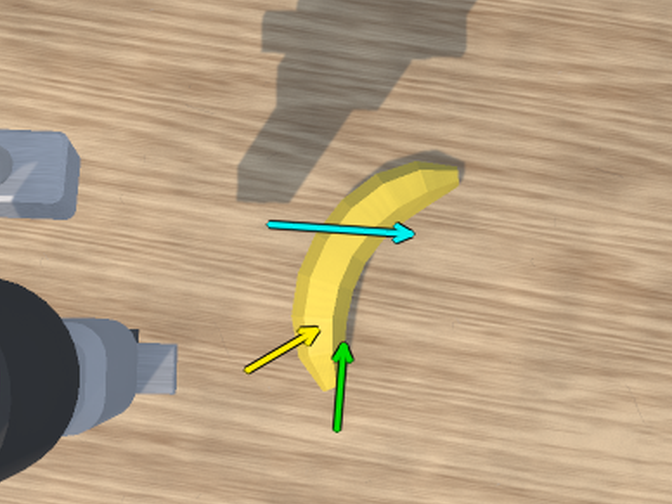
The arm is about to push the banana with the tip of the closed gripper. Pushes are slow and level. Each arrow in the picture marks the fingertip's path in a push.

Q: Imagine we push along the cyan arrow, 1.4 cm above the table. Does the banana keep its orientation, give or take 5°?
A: No
